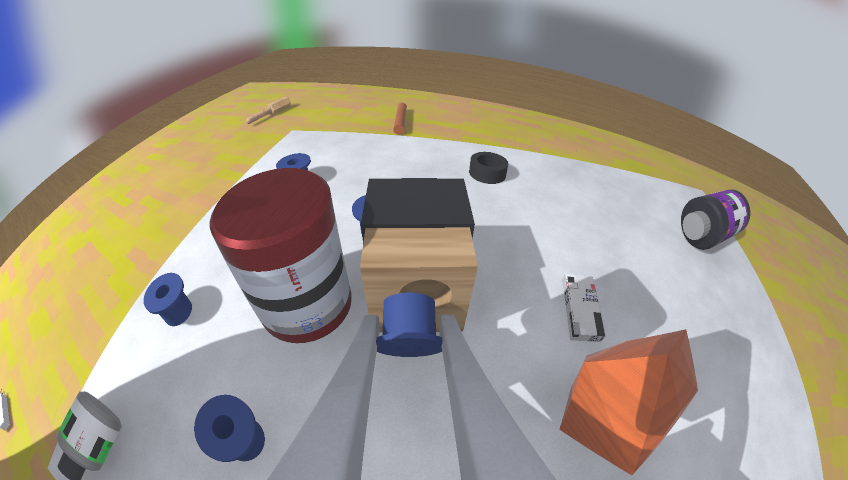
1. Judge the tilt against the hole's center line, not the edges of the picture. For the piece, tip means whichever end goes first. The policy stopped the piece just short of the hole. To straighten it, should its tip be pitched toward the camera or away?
Its tip should be pitched away from the camera.
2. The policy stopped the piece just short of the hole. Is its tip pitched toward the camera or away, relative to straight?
Its tip is pitched toward the camera.
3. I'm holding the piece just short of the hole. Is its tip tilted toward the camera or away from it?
Toward the camera.
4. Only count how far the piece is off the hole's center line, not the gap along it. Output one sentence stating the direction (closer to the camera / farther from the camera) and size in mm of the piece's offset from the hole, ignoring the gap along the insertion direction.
The piece is 1.0 mm farther from the camera.
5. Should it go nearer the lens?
Yes
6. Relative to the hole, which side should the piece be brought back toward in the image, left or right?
Right
